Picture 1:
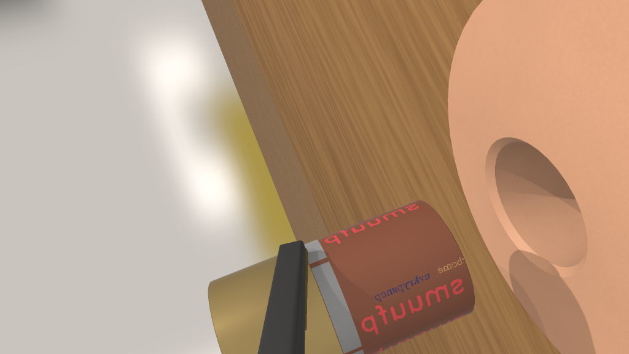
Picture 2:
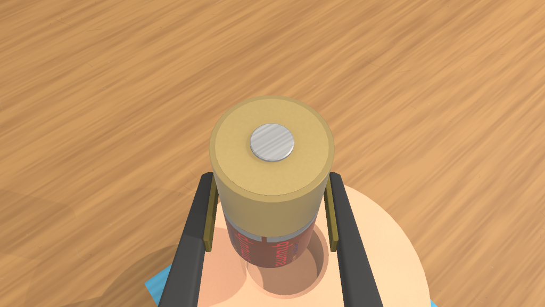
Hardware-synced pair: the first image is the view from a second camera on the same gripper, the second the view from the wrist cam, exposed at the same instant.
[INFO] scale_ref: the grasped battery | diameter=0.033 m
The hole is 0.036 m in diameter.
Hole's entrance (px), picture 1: (529, 206)
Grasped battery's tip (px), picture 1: (441, 255)
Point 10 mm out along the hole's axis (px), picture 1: (496, 220)
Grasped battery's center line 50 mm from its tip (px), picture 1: (270, 325)
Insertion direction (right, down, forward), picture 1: [0.93, -0.36, 0.11]
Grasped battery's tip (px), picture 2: (270, 226)
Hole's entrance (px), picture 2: (284, 252)
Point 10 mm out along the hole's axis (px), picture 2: (285, 245)
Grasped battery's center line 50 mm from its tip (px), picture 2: (271, 164)
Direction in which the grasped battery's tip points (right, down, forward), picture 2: [-0.01, 0.51, 0.86]
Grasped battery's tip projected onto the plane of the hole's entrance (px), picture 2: (270, 246)
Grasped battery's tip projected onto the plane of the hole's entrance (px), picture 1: (523, 220)

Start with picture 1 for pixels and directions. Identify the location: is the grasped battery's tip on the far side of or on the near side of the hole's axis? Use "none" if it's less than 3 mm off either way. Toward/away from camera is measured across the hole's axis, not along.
Far side

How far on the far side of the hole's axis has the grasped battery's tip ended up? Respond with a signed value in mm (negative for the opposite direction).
6

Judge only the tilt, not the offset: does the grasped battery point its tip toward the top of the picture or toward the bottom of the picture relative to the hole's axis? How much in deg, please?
0°

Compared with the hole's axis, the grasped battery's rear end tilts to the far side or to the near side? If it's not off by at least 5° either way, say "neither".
neither
